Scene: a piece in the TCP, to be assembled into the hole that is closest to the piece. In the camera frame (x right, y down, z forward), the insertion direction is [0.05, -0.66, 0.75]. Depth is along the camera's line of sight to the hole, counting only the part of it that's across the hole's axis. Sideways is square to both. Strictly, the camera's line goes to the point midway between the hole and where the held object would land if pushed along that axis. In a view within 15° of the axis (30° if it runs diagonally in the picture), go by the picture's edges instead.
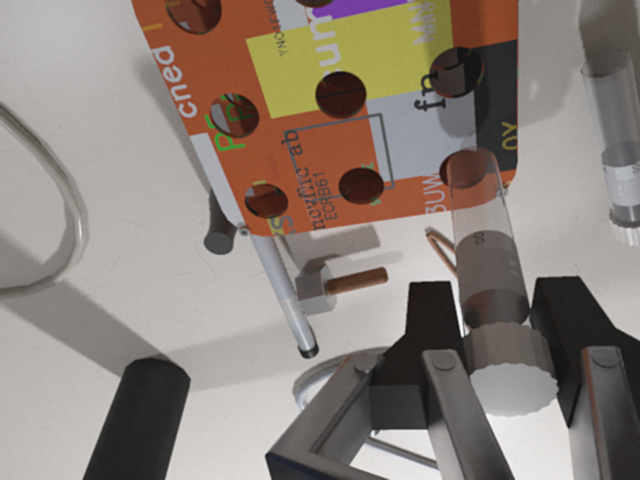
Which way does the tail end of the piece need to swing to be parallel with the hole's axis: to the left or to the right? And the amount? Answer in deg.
4° right
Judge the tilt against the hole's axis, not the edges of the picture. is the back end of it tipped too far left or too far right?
left
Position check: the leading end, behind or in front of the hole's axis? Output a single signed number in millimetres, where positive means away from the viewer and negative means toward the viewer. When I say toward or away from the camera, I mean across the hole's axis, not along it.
-6
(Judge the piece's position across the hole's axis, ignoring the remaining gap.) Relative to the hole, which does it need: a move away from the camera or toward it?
away
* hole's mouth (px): [463, 170]
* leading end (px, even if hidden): [471, 165]
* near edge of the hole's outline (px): [457, 151]
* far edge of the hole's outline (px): [468, 188]
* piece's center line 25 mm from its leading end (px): [479, 213]
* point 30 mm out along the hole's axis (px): [477, 225]
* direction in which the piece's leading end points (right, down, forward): [0.12, -0.66, 0.74]
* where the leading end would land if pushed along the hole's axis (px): [468, 154]
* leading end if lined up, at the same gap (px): [466, 181]
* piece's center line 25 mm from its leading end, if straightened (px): [485, 213]
